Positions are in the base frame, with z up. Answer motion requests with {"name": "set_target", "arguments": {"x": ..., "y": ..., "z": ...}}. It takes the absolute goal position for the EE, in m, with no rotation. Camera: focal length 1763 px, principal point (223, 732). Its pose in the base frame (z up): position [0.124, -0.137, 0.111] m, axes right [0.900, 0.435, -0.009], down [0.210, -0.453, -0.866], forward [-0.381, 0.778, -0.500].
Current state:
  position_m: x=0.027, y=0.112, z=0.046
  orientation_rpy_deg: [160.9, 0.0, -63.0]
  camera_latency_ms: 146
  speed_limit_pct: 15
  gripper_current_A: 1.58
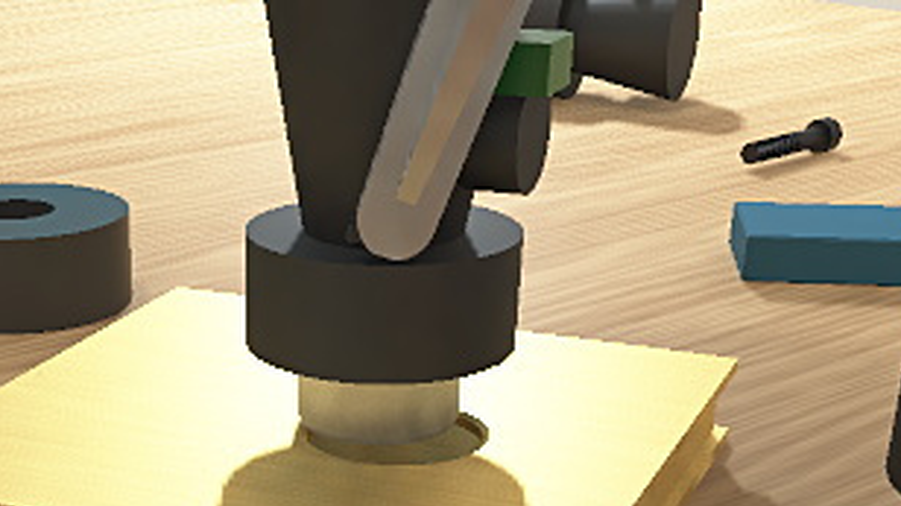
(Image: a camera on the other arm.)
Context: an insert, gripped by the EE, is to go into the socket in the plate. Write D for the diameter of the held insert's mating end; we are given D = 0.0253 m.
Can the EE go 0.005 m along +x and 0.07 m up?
{"name": "set_target", "arguments": {"x": 0.032, "y": 0.112, "z": 0.116}}
